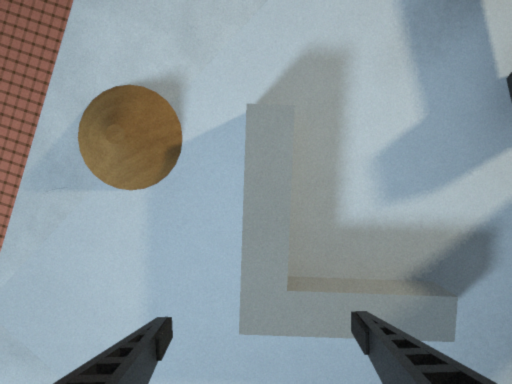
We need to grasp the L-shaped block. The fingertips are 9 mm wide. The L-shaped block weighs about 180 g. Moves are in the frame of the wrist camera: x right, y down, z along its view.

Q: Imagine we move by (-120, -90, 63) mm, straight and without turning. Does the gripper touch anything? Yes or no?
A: No
